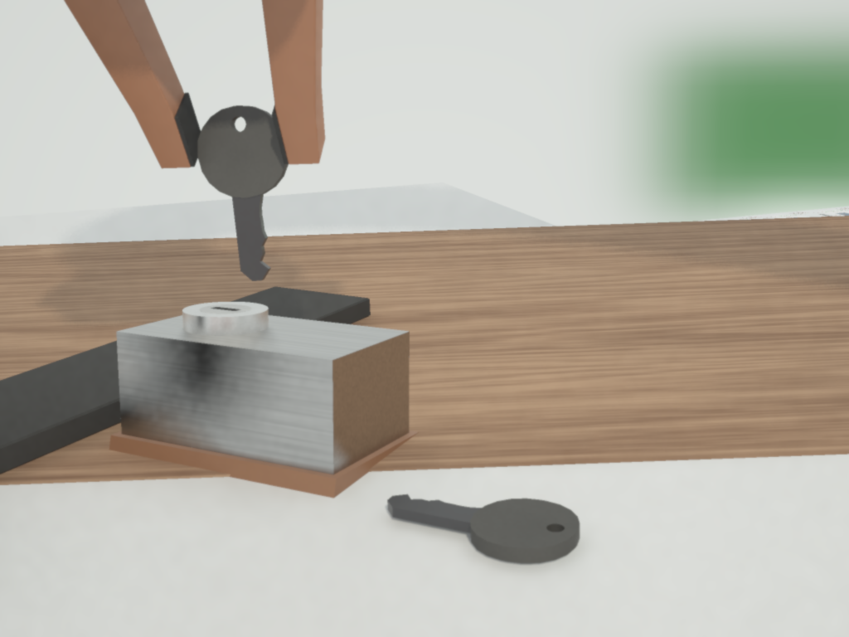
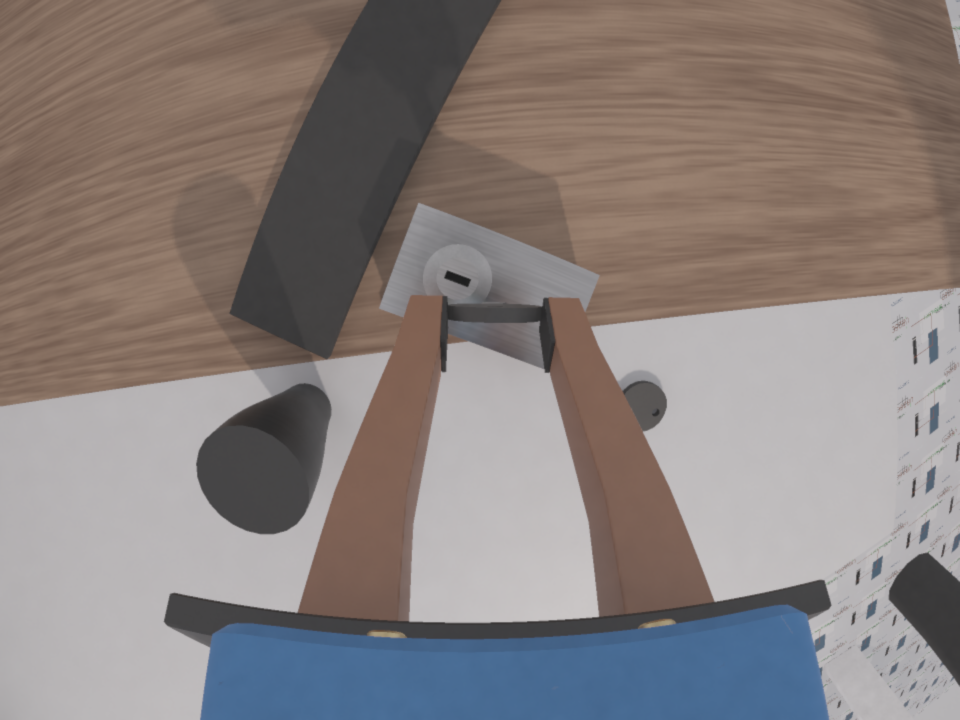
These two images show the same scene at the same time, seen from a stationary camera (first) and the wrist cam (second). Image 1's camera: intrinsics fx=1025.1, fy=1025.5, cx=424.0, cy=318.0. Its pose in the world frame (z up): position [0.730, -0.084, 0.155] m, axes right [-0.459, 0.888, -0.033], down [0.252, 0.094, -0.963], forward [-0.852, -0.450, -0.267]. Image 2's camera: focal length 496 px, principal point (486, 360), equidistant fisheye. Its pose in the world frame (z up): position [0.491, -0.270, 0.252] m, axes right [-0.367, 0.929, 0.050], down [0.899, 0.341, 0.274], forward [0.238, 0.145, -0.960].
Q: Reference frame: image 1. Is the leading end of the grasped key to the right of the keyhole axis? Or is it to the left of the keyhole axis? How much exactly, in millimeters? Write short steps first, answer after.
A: Tip at (258, 280), keyhole at (225, 309)
Gap along the axis ≈ 9.8 mm
Pushed straight in, it lands at (259, 316)
Its miss has a component of 33.4 px right
Scale that way ≈ 3.67 px/mm
Offset = 33.4 / 3.67 = 9.1 mm
Answer: Right, 9.1 mm
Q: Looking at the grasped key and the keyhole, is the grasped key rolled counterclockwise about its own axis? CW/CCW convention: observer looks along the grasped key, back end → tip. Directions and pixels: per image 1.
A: Yes
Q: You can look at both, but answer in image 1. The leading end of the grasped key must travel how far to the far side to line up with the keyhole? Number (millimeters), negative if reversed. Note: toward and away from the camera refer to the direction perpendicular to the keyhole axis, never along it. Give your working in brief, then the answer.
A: Tip at (258, 280), keyhole at (225, 309)
Gap along the axis ≈ 9.8 mm
Pushed straight in, it lands at (259, 316)
Its miss has a component of 7.8 px to the near side
Scale that way ≈ 0.66 px/mm
Offset = 7.8 / 0.66 = 11.8 mm
Answer: +11.8
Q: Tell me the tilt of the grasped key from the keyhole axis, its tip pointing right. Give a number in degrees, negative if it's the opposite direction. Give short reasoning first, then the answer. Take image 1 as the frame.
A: Tip at (258, 280)
30 mm back along its center line: (245, 168)
If it were straight, that would be at (255, 168)
The difference has a component of 10.2 px left
At about 3.82 px/mm, that's 10.2 / 3.82 = 2.7 mm
Its back end leans asin(2.7 / 30) = 5° that way, so its tip points right
Answer: +5
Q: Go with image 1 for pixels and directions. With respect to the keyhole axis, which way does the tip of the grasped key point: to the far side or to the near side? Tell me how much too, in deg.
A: Near side, 4°
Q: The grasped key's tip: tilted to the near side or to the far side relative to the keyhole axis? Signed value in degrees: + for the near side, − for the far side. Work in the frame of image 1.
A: +4
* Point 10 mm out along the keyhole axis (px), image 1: (224, 273)
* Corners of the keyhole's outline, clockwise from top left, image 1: (209, 308), (216, 306), (241, 309), (235, 311)
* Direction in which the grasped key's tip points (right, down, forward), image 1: [0.09, 0.99, 0.14]
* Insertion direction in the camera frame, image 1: [-0.01, 0.98, 0.19]
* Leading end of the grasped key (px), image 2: (495, 306)
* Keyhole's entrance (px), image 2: (457, 278)
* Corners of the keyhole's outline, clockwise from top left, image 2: (446, 269), (471, 279), (468, 287), (443, 278)
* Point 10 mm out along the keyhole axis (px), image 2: (458, 279)
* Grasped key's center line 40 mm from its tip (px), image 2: (494, 313)
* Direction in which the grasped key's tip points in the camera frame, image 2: [0.02, -0.15, 0.99]
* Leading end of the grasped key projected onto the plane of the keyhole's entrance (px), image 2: (492, 303)
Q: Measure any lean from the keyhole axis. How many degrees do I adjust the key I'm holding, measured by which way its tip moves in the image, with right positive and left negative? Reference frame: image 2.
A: -6°
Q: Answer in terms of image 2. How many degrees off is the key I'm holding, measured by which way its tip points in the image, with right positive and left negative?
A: 6°
